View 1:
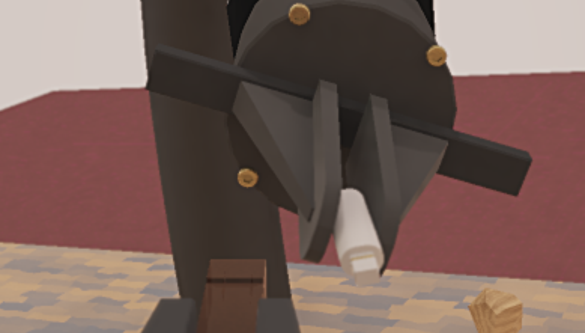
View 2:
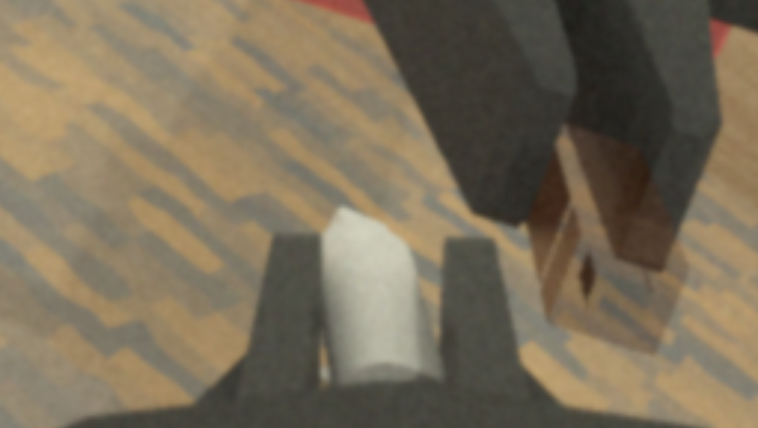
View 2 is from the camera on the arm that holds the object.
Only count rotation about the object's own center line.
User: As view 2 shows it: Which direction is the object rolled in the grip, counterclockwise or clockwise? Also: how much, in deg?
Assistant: Clockwise, 25 deg
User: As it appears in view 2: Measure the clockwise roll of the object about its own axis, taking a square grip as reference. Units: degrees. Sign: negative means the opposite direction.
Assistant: 25
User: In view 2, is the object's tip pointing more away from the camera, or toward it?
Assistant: Away
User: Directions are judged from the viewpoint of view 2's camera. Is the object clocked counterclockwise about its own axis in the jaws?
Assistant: No
